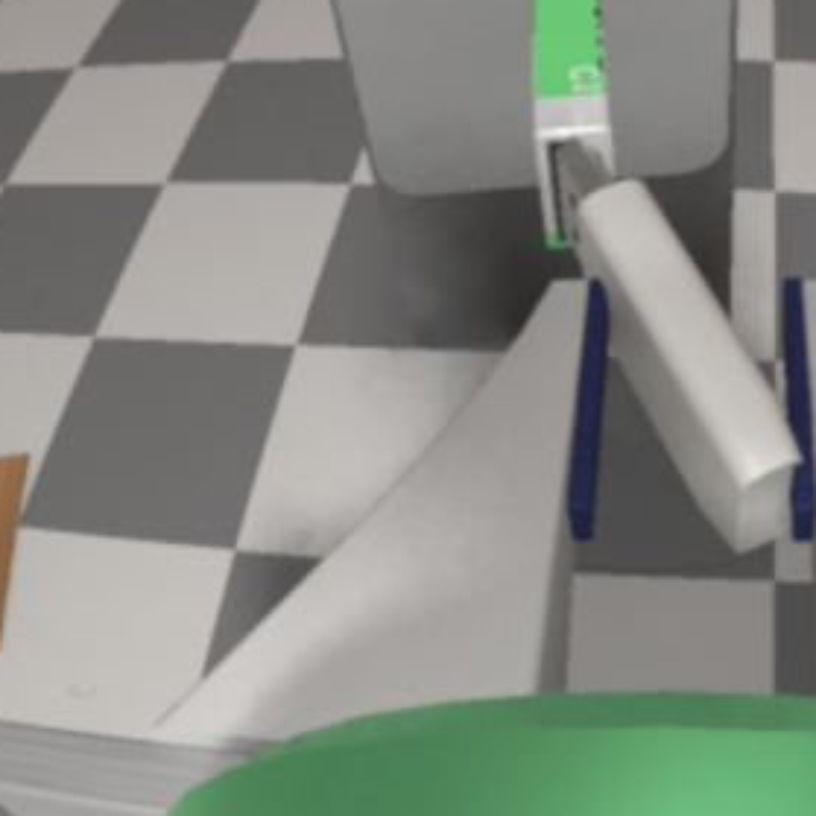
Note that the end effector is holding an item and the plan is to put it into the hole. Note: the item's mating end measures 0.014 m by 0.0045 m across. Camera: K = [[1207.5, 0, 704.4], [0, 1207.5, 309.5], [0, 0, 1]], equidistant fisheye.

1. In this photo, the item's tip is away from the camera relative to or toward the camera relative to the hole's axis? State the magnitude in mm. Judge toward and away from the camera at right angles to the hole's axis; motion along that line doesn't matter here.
Toward, 3 mm

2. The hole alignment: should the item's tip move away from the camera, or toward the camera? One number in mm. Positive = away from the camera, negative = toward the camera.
3

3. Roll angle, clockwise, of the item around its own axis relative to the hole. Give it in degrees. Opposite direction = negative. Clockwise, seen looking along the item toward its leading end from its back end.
-0.6

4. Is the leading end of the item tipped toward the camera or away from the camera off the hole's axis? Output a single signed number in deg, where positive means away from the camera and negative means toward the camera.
-6.9

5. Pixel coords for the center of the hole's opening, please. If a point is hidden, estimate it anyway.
[577, 191]

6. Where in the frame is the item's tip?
[577, 183]

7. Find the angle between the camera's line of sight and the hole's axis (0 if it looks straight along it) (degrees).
42.6°

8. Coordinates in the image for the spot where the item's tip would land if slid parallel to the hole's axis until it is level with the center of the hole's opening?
[577, 169]

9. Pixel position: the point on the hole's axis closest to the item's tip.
[578, 206]
